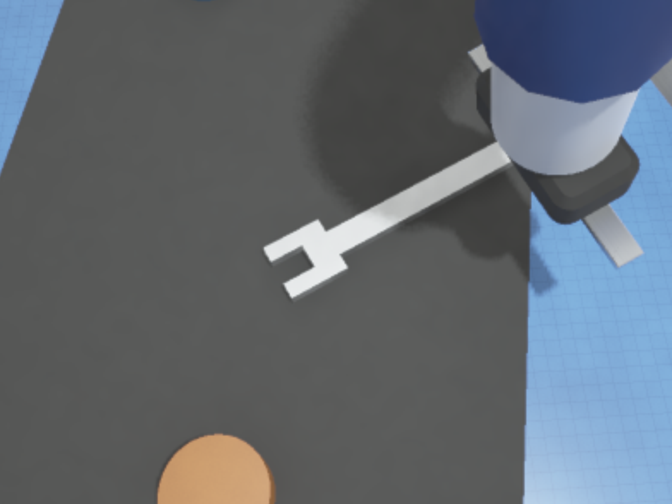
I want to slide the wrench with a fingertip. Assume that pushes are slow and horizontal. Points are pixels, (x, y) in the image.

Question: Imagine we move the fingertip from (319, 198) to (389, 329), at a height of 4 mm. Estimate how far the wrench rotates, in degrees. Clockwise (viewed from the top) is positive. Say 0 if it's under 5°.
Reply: -38
